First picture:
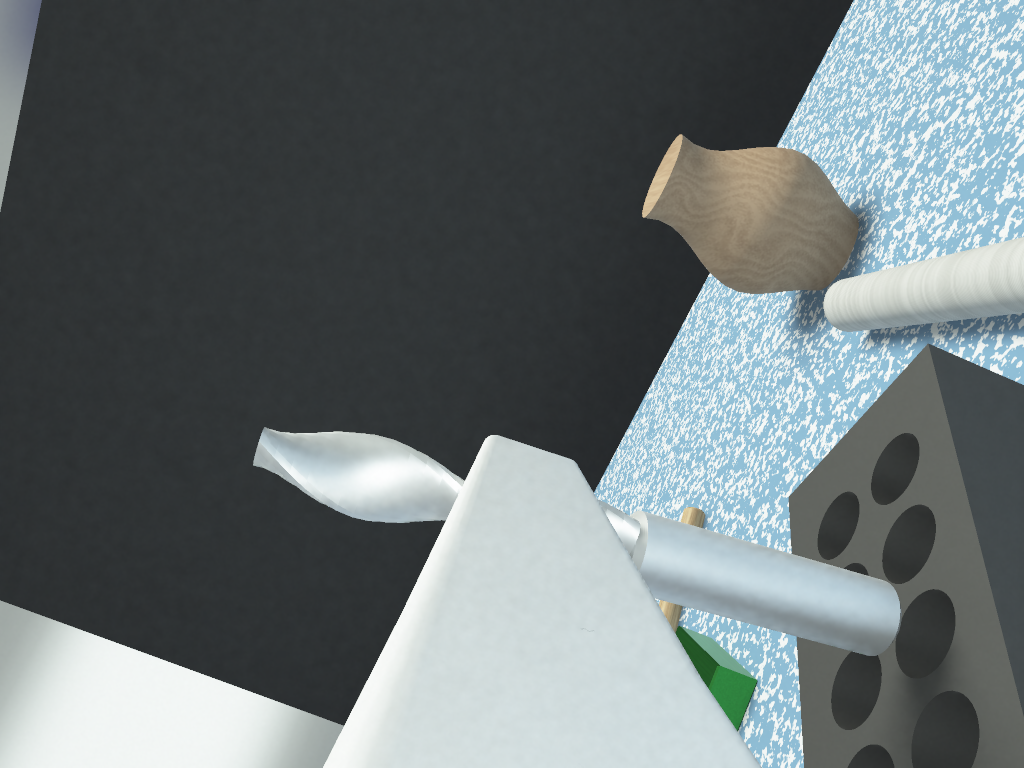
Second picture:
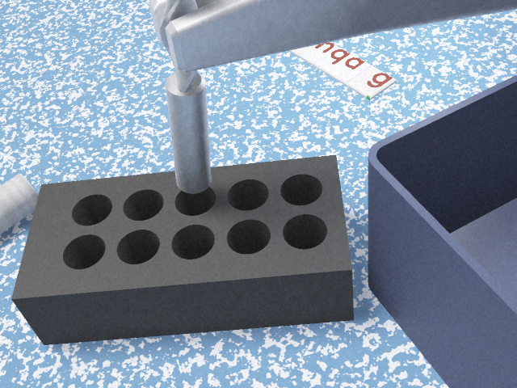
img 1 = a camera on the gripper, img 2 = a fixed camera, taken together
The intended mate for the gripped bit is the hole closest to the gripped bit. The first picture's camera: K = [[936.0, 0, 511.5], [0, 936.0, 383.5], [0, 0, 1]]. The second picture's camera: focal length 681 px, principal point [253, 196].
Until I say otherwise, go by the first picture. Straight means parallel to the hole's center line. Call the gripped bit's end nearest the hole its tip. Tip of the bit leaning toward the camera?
No

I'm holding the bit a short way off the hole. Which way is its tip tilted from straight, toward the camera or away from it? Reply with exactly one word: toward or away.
away

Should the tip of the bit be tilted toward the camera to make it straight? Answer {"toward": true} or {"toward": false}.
{"toward": true}

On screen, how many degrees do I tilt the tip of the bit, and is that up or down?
6°, down

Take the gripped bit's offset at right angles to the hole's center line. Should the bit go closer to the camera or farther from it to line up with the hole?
Farther

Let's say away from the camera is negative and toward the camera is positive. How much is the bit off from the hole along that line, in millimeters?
+1.1 mm
